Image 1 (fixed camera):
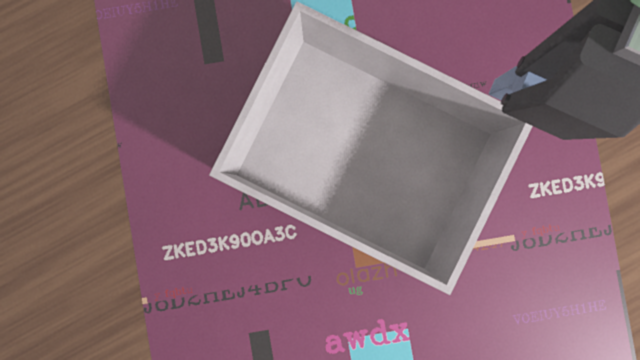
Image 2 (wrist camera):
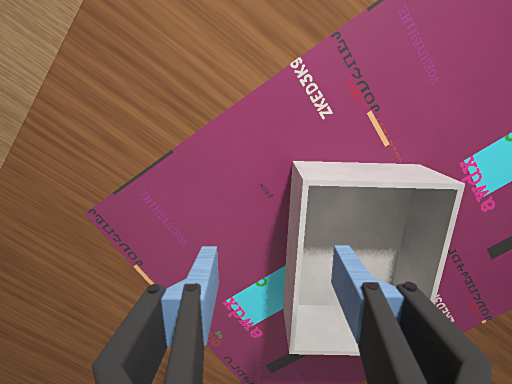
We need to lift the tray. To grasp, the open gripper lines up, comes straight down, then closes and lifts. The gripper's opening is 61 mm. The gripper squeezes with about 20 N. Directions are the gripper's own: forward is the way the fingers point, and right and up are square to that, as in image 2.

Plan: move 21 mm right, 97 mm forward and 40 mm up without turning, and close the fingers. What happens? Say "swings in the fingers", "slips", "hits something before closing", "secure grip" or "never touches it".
hits something before closing

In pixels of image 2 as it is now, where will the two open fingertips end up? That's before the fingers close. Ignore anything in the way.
[256, 156] and [332, 155]

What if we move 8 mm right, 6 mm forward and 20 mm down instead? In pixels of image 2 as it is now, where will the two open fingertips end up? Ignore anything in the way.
[235, 290] and [342, 289]

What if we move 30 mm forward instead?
[224, 239] and [320, 238]

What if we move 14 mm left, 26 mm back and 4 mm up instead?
[179, 289] and [316, 287]

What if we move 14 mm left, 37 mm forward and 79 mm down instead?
[210, 332] and [293, 331]
